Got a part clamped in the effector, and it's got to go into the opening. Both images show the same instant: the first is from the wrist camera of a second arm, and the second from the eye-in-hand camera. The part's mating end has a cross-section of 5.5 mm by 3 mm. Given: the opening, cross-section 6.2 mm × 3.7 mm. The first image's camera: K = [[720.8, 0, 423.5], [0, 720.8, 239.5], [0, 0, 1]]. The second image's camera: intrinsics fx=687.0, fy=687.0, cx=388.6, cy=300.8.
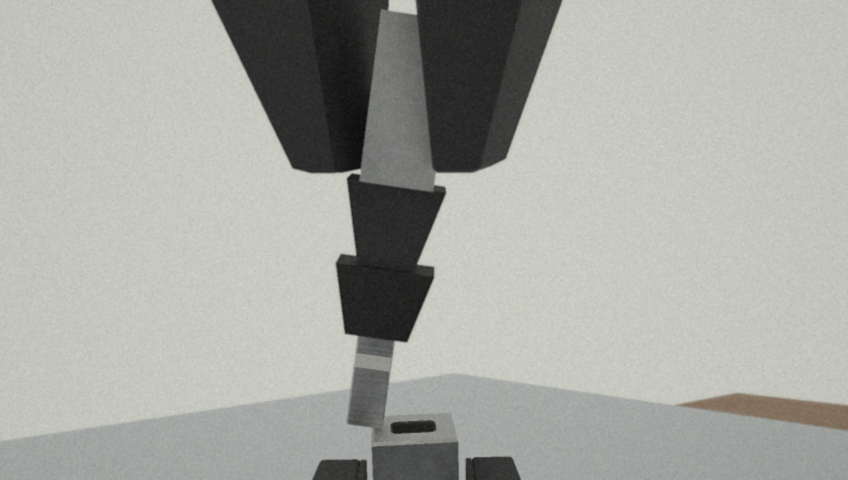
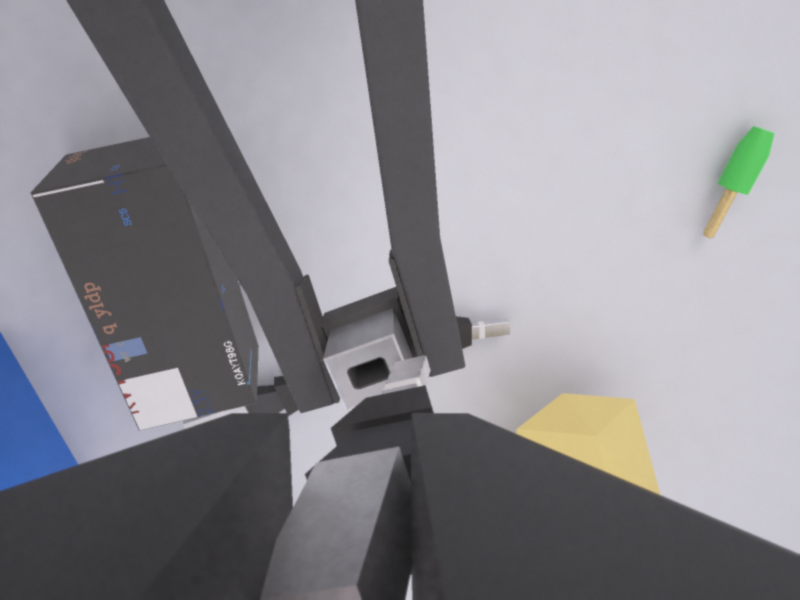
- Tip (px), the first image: (364, 422)
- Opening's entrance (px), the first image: (413, 426)
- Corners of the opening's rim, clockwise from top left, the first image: (392, 422), (433, 420), (435, 431), (392, 433)
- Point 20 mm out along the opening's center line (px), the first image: (409, 297)
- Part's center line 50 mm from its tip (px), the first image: (410, 85)
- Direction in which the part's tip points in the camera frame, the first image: [-0.14, 0.97, 0.19]
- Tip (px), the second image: (412, 366)
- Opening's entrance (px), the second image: (369, 373)
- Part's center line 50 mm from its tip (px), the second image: (341, 568)
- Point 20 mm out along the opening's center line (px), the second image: (364, 428)
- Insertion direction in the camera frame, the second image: [0.00, -0.28, 0.96]
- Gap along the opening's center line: 1 mm
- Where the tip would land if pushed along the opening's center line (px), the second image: (412, 364)
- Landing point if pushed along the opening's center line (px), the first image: (365, 426)
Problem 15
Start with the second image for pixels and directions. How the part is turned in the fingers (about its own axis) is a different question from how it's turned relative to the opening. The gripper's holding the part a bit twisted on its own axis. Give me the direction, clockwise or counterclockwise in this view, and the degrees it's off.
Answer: Counterclockwise, 17°
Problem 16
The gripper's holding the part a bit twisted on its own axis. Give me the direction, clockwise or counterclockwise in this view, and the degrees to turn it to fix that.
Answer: Clockwise, 17°
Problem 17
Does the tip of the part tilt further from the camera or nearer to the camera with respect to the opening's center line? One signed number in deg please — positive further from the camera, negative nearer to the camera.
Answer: -1
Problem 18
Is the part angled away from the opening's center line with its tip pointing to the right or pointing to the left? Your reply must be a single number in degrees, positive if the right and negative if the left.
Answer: +10
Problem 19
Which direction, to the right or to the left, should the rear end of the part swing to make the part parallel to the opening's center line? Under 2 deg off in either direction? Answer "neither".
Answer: Right
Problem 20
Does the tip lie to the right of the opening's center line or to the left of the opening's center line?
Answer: Right
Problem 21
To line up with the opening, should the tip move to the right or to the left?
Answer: Left
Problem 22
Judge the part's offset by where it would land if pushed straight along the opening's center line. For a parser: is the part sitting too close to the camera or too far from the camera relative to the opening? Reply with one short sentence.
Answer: It is too close to the camera.
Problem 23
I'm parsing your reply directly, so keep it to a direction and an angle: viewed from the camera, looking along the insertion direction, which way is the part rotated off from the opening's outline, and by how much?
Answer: clockwise 4°
